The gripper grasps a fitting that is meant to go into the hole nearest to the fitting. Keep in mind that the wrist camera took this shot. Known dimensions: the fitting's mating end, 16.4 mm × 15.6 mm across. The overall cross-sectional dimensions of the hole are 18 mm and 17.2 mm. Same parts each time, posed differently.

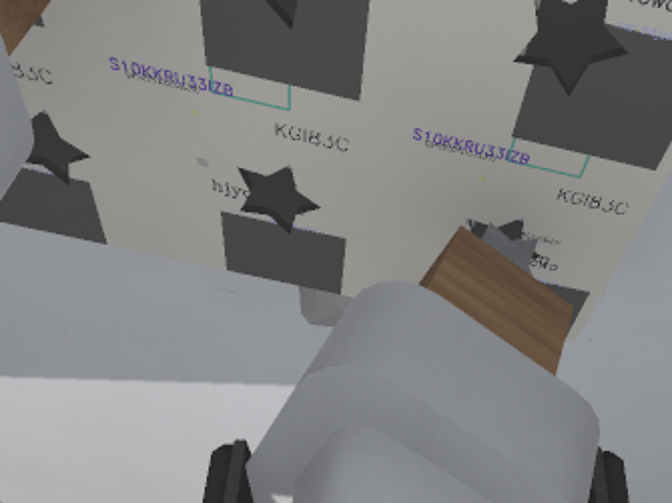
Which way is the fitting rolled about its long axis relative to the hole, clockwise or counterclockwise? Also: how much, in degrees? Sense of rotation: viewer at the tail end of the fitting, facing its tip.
18° clockwise
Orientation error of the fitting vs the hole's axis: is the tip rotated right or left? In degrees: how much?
9° right
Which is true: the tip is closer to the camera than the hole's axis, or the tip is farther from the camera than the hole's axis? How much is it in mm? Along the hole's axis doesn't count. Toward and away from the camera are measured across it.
1 mm closer
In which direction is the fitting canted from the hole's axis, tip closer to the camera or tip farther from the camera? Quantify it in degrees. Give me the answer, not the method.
13° farther
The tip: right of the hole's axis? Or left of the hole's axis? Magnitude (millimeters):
2 mm right
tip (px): (504, 259)

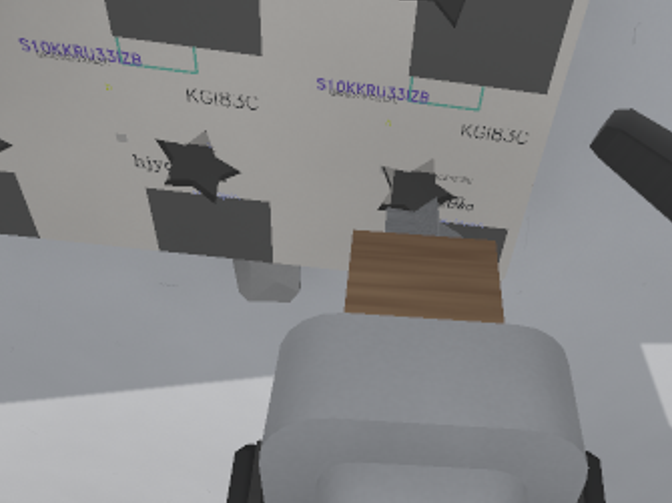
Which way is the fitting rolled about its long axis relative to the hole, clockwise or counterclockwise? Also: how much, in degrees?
3° counterclockwise
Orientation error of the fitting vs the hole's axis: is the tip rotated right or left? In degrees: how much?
0°
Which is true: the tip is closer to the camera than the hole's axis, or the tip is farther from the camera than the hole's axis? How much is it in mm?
4 mm closer
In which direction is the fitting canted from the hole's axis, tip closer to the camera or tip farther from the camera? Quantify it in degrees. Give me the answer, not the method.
6° farther
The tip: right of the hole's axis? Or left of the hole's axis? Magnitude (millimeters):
1 mm right
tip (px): (419, 231)

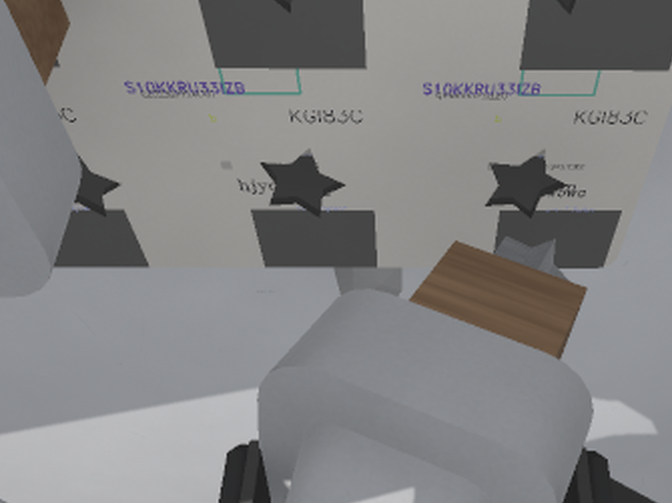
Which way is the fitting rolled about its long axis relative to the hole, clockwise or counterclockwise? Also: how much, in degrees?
5° clockwise
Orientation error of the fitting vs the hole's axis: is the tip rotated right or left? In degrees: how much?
19° right
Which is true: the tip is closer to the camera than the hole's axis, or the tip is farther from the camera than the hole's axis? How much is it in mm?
5 mm farther
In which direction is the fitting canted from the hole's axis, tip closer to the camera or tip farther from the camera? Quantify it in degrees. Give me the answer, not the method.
21° farther
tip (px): (532, 268)

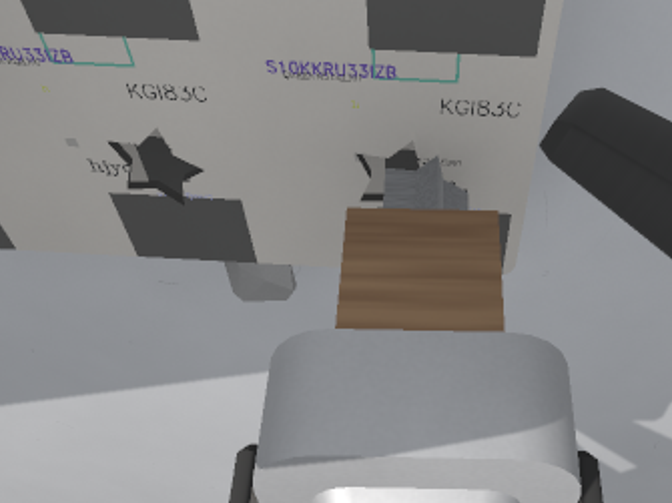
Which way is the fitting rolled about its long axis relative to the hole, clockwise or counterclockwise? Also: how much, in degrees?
0°
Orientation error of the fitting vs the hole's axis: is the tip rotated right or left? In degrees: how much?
3° left
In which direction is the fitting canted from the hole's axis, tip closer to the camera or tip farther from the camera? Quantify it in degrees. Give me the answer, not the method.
1° farther
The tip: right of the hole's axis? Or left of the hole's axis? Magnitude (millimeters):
5 mm right
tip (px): (422, 190)

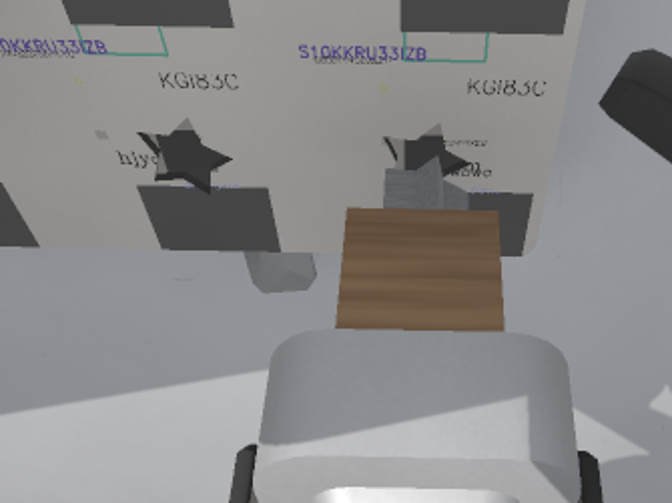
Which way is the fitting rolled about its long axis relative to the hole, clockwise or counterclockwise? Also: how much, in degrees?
0°
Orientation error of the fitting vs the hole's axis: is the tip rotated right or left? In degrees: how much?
0°
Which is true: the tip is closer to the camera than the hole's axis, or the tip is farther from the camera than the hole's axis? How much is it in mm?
0 mm
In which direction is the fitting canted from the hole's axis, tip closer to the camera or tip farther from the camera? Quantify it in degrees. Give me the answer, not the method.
0°
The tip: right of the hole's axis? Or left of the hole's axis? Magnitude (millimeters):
0 mm
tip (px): (422, 190)

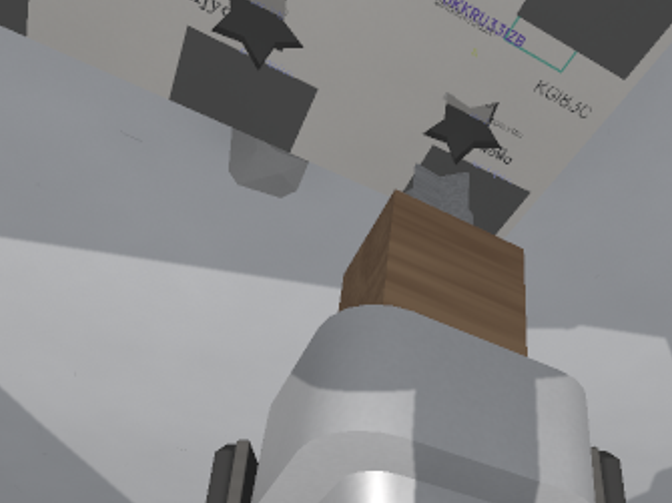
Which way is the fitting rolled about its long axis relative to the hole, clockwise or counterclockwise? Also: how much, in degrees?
1° counterclockwise
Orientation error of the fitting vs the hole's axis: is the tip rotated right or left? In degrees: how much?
2° right
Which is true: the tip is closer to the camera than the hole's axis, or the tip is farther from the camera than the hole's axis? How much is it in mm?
6 mm closer
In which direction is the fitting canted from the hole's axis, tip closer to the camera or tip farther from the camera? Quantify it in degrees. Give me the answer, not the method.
2° farther
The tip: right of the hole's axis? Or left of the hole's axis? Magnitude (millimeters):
6 mm left
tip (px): (435, 196)

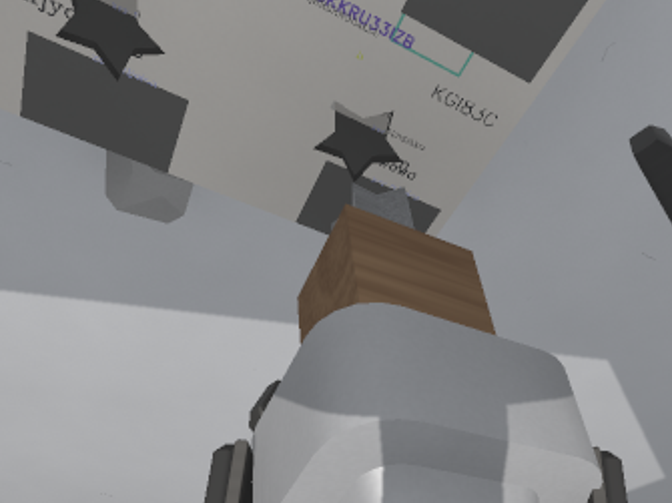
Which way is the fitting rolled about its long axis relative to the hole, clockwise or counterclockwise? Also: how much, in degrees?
0°
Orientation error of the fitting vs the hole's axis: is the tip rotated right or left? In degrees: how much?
6° left
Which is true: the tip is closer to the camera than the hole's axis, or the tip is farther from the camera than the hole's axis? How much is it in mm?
7 mm farther
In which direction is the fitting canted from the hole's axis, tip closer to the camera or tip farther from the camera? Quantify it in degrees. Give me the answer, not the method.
4° farther
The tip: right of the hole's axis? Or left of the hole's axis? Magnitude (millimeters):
3 mm right
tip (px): (373, 214)

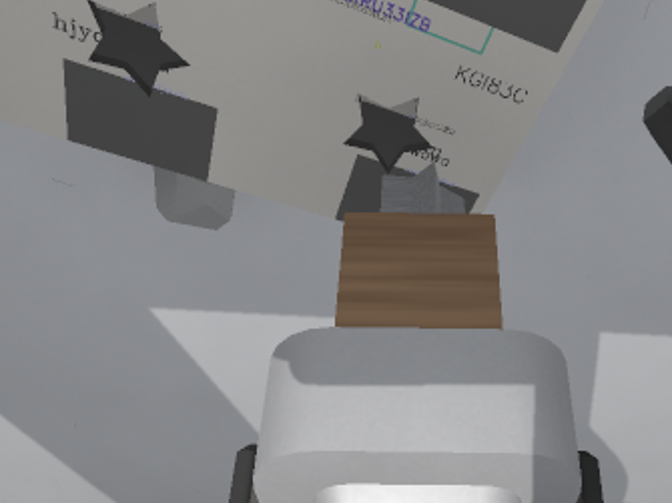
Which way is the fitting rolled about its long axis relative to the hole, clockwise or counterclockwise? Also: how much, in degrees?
20° counterclockwise
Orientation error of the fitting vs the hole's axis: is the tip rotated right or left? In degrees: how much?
0°
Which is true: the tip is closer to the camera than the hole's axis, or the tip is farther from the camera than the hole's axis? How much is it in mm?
5 mm farther
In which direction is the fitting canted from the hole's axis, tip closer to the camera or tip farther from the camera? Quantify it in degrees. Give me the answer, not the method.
1° farther
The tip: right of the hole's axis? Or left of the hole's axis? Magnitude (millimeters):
6 mm right
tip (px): (419, 196)
